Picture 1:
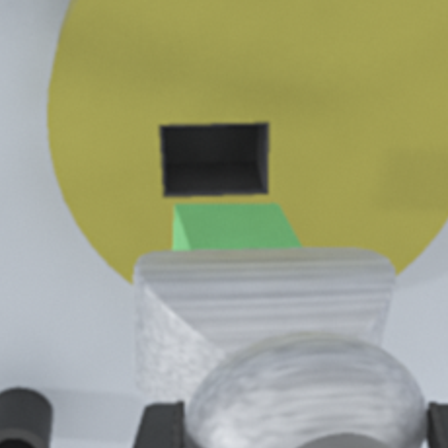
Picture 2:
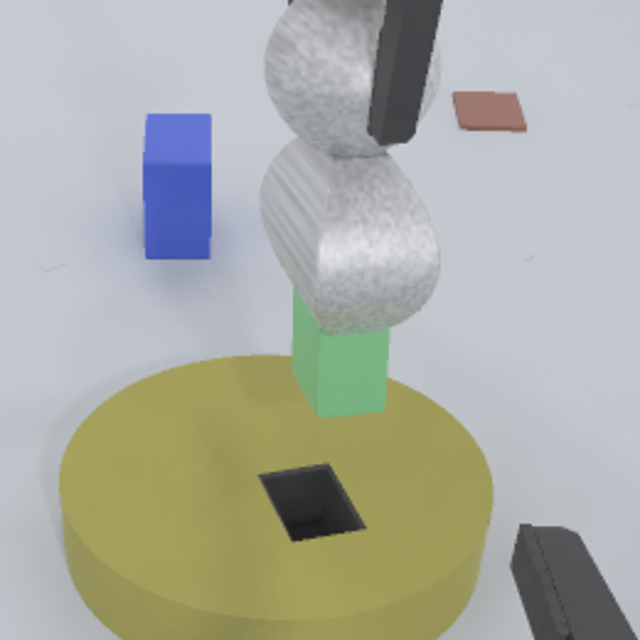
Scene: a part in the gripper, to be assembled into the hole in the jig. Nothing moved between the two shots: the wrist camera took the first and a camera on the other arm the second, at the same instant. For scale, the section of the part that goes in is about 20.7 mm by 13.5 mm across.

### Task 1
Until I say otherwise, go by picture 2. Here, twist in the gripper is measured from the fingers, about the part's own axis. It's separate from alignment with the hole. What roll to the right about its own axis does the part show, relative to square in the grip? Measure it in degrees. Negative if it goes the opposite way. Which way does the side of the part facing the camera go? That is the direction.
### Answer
-5.0
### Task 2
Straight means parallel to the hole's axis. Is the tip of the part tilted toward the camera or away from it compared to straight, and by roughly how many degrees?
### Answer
Toward the camera, 6.8°
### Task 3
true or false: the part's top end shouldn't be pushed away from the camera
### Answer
true
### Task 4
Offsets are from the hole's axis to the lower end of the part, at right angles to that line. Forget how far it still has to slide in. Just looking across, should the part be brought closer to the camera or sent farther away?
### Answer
closer
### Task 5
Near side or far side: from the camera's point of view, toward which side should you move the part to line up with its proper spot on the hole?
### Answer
Near side
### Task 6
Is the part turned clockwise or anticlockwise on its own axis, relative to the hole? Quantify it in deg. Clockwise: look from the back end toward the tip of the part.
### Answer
Clockwise, 5.0°
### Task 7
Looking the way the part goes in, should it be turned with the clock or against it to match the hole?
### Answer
Against it
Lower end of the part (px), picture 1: [223, 233]
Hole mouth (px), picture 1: [215, 160]
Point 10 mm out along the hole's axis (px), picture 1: [218, 180]
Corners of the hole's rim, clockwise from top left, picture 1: [162, 128], [266, 125], [264, 191], [166, 194]
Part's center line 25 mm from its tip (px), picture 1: [251, 299]
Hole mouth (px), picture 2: [310, 501]
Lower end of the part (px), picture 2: [336, 393]
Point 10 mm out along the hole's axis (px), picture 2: [314, 463]
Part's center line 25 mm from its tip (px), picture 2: [342, 272]
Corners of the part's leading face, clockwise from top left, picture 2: [293, 375], [354, 368], [382, 412], [318, 418]
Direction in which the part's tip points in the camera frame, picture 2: [0.02, 0.82, 0.58]
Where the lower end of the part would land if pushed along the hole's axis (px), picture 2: [327, 499]
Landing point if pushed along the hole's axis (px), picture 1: [214, 176]
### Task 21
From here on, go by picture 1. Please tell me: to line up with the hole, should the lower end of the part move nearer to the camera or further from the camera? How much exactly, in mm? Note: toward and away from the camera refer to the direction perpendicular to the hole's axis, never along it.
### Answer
Nearer, 3.5 mm
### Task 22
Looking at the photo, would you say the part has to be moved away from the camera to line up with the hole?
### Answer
No
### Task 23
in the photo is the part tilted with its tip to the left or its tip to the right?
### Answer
left
